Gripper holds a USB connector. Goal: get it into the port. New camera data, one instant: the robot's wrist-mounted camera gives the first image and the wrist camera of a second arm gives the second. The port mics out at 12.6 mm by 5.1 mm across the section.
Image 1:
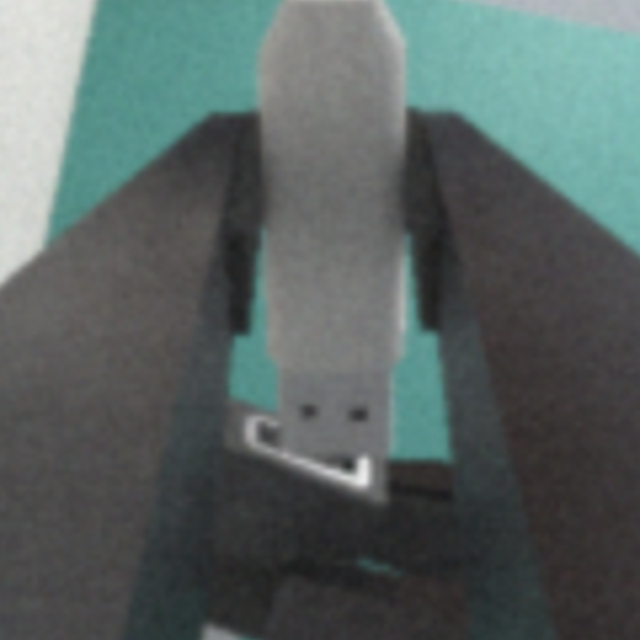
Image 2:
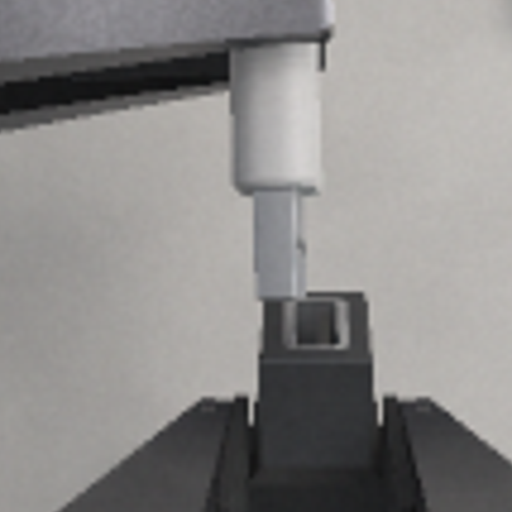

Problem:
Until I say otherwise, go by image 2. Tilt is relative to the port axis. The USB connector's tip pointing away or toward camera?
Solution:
toward

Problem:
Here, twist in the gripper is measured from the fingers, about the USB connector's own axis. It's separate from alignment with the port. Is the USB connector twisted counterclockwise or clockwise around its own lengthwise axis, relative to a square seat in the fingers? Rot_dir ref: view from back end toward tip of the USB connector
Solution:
clockwise

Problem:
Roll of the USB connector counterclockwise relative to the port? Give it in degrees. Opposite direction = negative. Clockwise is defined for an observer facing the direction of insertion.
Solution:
-4

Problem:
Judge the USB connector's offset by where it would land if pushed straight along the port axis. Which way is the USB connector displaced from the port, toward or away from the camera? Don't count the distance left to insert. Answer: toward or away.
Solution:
toward

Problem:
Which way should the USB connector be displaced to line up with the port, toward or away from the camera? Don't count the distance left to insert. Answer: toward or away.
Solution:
away

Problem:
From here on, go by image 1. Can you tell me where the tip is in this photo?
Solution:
[336, 446]

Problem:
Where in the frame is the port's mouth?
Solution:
[307, 449]

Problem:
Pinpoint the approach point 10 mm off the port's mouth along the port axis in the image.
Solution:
[341, 378]

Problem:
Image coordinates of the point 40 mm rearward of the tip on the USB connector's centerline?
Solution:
[333, 102]

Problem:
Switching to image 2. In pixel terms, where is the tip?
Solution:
[282, 299]

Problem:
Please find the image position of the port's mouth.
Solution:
[315, 323]

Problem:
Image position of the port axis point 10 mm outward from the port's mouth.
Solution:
[315, 240]

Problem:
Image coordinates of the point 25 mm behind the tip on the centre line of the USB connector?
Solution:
[275, 76]

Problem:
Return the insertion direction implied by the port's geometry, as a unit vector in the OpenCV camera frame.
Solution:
[0.00, 0.93, 0.36]

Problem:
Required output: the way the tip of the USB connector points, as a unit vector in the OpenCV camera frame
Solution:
[0.03, 1.00, -0.02]

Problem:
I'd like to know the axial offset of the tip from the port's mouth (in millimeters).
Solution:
3.7 mm

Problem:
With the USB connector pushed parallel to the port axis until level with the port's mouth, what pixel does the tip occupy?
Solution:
[282, 330]

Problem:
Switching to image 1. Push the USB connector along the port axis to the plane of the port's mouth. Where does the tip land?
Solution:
[323, 473]

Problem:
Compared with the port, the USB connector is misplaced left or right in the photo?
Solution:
Right

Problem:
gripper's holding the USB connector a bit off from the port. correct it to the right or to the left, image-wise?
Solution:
to the left

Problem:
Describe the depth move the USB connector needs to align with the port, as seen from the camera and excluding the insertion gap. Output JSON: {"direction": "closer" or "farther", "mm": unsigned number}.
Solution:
{"direction": "farther", "mm": 3.2}

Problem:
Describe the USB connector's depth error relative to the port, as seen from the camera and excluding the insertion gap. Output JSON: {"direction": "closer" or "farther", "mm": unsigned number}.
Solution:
{"direction": "closer", "mm": 3.2}
